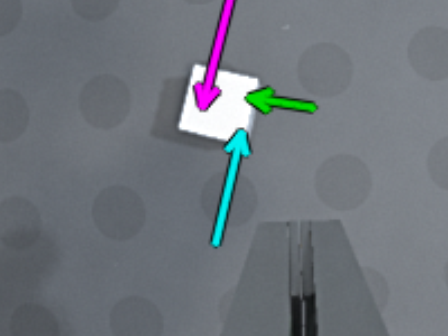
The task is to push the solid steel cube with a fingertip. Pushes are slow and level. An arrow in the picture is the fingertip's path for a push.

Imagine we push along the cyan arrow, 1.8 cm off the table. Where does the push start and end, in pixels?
From (215, 243) to (241, 133)

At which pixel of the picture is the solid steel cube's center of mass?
(222, 107)

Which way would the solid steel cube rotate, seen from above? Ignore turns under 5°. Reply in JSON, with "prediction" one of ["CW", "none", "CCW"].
{"prediction": "CCW"}
